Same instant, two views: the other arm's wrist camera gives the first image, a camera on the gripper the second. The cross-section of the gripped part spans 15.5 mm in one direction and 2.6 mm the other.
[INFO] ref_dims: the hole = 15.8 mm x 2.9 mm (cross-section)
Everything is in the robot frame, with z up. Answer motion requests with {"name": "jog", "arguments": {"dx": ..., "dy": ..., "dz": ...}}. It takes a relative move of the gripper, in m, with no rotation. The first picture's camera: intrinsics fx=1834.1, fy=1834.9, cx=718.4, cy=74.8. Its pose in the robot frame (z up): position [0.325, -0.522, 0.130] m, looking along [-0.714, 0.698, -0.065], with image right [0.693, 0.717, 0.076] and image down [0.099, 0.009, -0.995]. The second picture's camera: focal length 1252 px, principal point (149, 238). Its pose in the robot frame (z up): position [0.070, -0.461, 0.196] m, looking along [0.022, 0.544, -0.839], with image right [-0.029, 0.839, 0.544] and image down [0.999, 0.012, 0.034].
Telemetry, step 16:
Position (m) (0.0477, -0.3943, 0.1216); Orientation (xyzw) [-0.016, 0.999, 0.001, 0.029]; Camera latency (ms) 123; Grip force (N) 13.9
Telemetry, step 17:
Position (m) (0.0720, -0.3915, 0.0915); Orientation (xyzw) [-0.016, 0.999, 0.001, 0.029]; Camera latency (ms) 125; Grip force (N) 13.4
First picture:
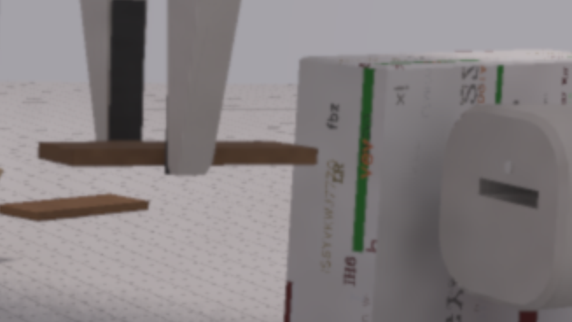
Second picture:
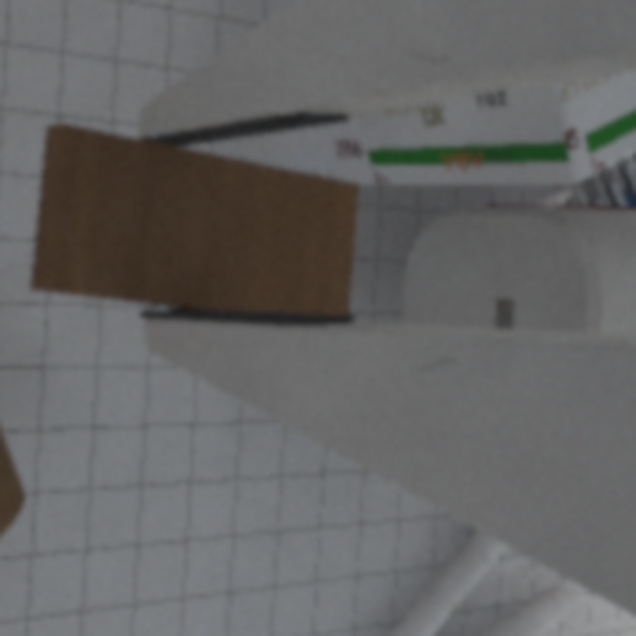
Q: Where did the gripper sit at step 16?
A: (0.0477, -0.3943, 0.1216)
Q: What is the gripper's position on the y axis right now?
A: -0.3915 m
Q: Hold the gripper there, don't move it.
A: {"name": "jog", "arguments": {"dx": 0.0000, "dy": 0.0000, "dz": 0.0000}}
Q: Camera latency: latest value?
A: 125 ms
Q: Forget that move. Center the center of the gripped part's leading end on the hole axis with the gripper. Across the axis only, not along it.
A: {"name": "jog", "arguments": {"dx": 0.0135, "dy": 0.0000, "dz": -0.0056}}
